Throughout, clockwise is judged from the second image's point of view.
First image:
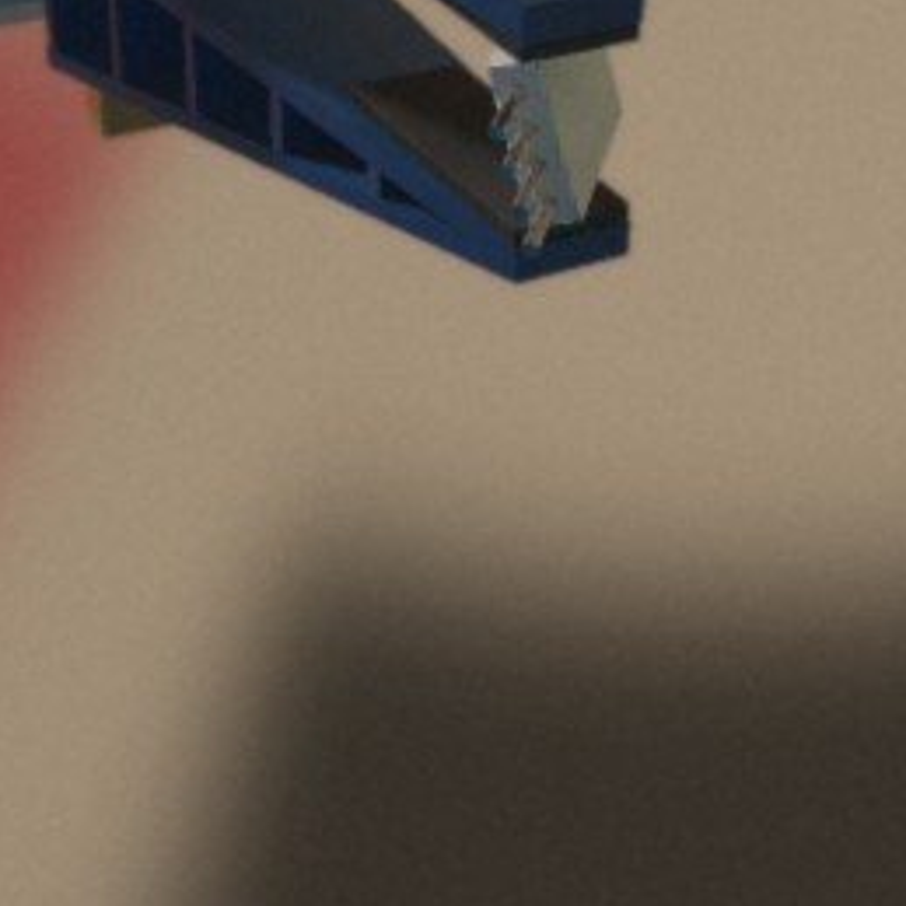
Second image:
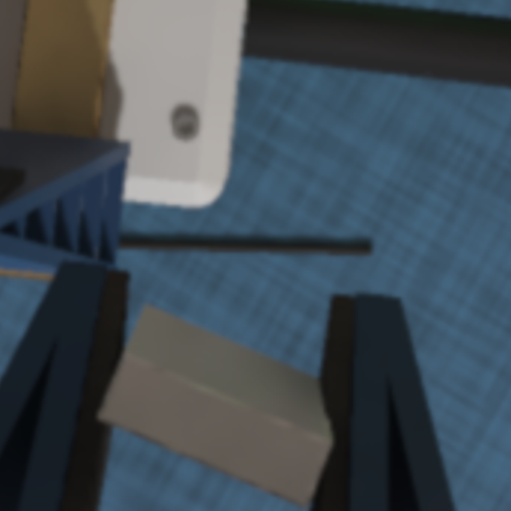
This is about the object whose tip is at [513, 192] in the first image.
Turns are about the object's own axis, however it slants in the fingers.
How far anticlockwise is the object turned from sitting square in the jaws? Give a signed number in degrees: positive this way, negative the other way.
-16
